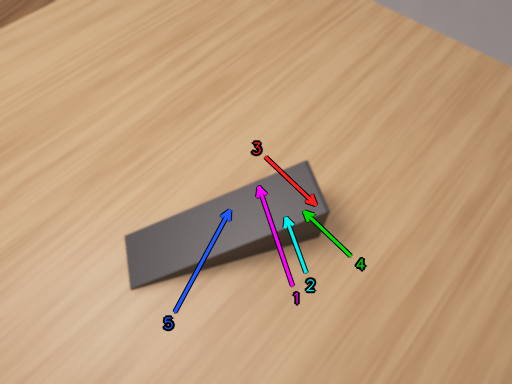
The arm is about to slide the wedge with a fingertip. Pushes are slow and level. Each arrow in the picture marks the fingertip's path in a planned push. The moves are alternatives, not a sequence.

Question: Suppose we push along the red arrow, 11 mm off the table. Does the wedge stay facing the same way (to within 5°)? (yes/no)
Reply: no

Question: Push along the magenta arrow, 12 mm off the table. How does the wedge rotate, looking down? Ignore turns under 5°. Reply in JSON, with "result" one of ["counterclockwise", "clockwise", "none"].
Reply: {"result": "counterclockwise"}

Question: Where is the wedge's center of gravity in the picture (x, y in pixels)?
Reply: (246, 222)
